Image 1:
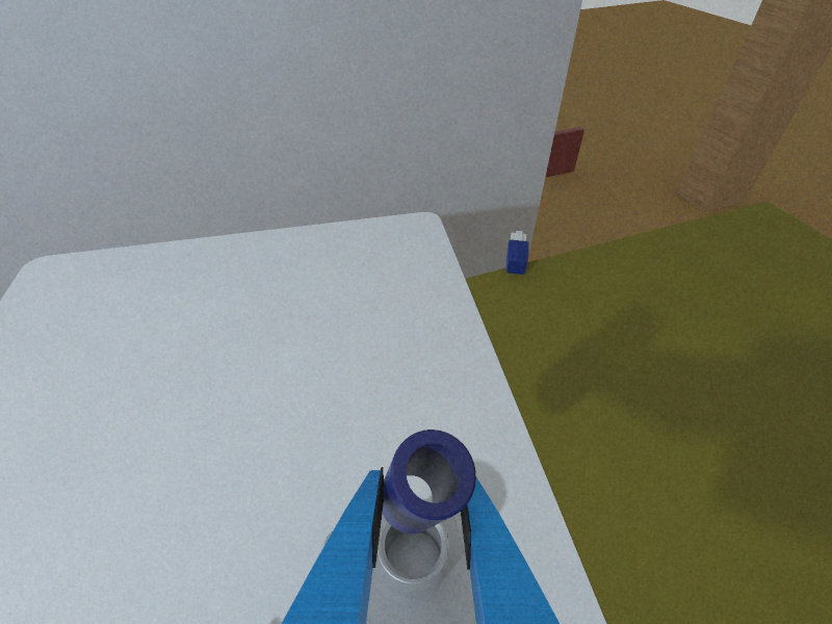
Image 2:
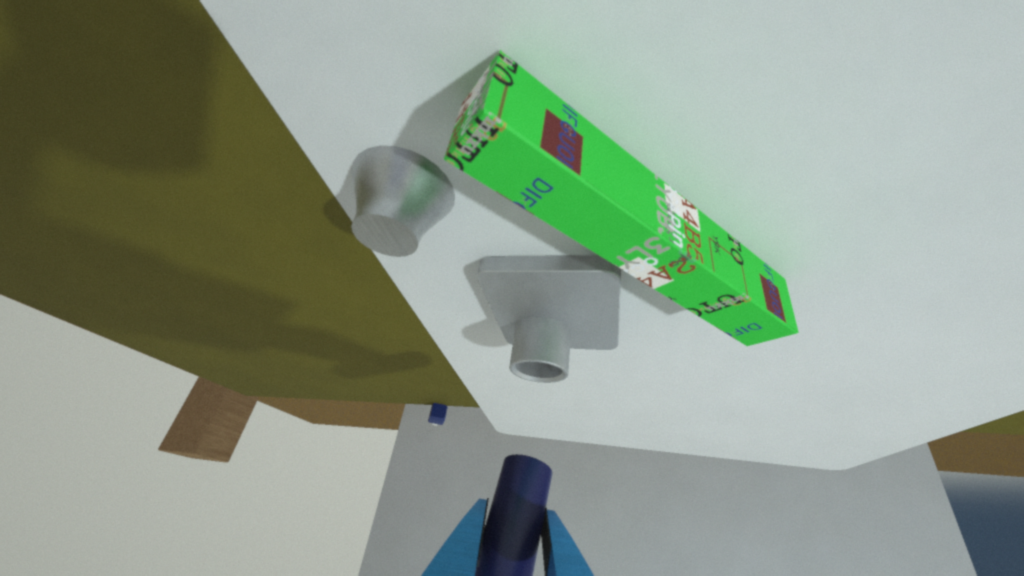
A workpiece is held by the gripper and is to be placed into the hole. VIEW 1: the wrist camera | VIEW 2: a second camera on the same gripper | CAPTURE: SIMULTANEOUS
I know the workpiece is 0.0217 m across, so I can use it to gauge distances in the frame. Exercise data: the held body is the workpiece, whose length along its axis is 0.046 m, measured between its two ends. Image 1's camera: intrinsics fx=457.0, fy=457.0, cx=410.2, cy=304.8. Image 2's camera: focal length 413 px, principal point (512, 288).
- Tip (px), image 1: (411, 497)
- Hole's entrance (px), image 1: (413, 542)
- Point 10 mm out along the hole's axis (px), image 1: (412, 533)
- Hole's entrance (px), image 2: (538, 372)
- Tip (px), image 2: (527, 467)
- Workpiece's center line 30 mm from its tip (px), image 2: (509, 543)
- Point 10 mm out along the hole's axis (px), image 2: (536, 392)
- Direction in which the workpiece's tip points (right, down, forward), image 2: [0.26, -0.65, 0.72]
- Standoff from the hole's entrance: 43 mm
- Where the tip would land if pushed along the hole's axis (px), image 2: (538, 372)
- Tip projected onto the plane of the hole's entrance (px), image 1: (413, 542)

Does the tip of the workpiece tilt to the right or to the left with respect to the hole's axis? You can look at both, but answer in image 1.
Left

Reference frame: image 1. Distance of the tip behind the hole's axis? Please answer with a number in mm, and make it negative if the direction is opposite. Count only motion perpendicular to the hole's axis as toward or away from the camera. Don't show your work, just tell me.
0

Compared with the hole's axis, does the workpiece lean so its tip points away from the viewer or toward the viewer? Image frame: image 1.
Away

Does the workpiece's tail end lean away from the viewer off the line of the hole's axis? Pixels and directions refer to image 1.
No

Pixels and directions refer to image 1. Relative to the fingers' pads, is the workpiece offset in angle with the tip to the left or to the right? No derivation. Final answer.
Left

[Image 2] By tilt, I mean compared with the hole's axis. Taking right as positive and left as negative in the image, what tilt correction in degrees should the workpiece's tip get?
-7°

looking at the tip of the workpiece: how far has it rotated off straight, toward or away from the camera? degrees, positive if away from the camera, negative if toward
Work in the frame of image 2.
+16°

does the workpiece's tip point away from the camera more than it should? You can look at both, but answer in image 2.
yes
